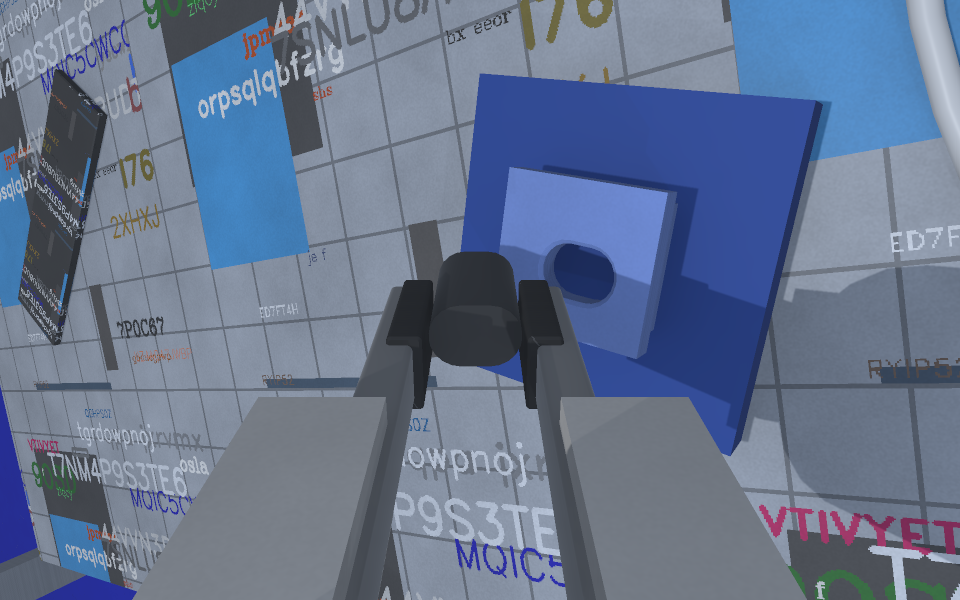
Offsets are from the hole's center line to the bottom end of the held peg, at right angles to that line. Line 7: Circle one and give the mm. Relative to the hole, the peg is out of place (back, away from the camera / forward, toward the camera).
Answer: Back, away from the camera, 21 mm
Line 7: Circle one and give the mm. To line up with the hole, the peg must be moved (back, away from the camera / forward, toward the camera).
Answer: Forward, toward the camera, 21 mm
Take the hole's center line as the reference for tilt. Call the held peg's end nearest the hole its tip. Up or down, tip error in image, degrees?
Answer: Up 20°
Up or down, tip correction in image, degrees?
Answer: Down 20°
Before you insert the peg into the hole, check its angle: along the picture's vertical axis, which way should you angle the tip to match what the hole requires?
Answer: Down
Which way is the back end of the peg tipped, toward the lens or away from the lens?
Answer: Toward the lens
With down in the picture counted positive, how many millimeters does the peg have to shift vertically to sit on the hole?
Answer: 6 mm
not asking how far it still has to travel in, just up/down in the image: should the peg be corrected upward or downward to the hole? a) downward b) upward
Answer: a
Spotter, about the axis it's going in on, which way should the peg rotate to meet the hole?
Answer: Clockwise
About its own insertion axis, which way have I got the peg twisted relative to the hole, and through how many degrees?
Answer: Counterclockwise, through 5 degrees.
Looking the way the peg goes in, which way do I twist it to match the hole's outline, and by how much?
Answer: Clockwise, 5°
